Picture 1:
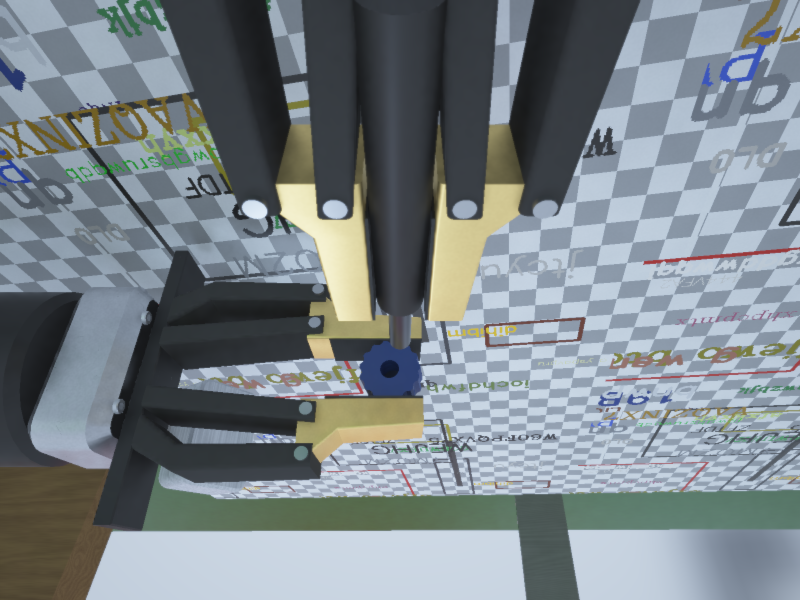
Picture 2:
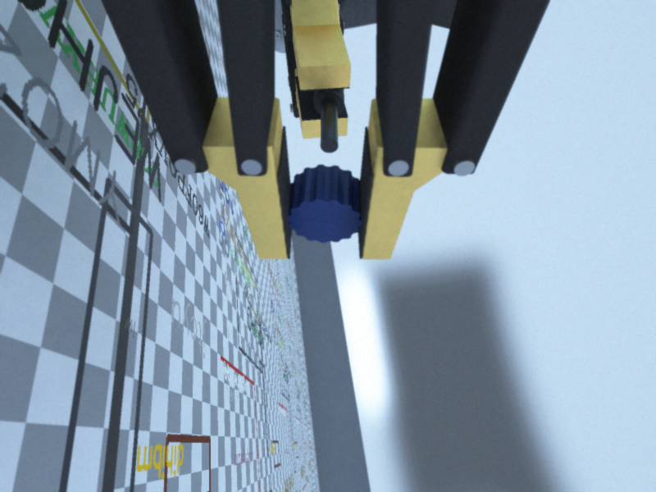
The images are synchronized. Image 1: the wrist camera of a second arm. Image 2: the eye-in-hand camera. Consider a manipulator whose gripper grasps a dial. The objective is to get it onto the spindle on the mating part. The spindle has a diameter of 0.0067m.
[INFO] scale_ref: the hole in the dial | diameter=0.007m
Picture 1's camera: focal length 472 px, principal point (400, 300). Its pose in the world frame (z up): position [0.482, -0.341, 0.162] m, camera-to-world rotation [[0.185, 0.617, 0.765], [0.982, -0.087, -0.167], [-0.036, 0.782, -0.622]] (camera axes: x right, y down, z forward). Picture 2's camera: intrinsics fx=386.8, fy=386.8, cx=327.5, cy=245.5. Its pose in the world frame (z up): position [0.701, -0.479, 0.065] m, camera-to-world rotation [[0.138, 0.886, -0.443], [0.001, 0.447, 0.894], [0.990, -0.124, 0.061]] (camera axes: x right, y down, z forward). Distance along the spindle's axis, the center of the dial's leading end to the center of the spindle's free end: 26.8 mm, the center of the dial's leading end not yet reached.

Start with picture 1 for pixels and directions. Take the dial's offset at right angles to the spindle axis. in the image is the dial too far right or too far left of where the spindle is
too far left
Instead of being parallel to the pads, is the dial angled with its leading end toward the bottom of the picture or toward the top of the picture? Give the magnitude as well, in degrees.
2° down
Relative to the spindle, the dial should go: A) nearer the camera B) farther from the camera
A
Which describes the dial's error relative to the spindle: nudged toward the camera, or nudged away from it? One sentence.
It's nudged away from the camera.
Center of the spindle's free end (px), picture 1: (399, 339)
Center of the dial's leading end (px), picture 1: (389, 368)
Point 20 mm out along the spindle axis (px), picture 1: (399, 364)
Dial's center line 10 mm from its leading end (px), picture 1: (392, 377)
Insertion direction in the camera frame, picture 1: [0.00, -0.51, -0.86]
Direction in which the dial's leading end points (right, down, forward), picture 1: [-0.10, -0.48, -0.87]
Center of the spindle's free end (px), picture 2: (329, 145)
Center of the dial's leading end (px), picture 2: (326, 189)
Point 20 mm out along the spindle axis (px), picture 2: (329, 183)
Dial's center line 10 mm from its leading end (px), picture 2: (325, 214)
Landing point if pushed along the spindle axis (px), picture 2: (326, 137)
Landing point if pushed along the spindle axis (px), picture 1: (387, 336)
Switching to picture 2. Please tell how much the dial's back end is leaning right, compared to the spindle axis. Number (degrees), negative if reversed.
-2
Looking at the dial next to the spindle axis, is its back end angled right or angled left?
Left
